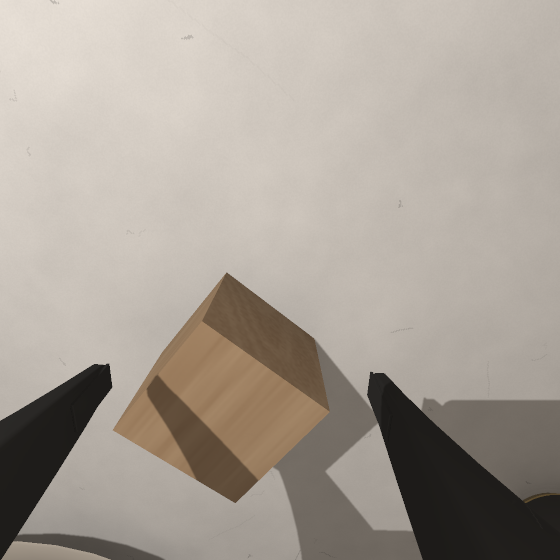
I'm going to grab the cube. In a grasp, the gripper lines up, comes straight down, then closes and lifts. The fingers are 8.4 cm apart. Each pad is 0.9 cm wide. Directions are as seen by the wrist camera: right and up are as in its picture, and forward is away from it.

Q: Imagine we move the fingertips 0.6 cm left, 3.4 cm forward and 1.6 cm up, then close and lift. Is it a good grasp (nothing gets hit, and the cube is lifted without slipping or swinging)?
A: No.

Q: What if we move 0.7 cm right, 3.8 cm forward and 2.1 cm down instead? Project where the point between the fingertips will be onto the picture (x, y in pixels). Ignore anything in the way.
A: (265, 401)

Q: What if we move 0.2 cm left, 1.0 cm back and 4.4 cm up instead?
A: (230, 240)

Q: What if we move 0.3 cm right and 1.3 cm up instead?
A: (250, 338)
